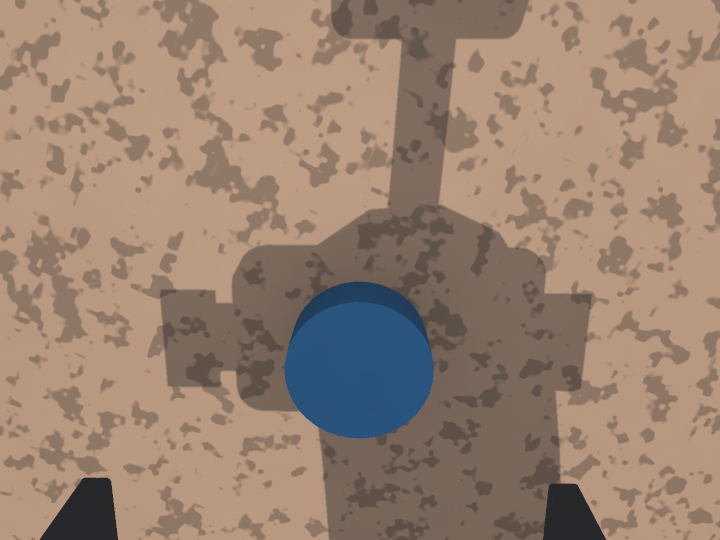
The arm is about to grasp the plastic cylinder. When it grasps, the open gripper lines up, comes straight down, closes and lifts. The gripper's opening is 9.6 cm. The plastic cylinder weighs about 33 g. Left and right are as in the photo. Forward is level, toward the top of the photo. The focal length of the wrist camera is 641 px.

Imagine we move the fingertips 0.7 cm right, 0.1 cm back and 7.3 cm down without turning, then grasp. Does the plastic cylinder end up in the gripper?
Yes

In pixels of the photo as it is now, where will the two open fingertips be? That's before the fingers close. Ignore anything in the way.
(220, 377) and (506, 380)

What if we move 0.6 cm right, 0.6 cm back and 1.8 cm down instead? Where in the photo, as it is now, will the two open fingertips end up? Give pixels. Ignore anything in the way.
(168, 491) and (544, 495)

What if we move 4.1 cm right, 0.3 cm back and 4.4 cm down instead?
(313, 428) and (641, 432)
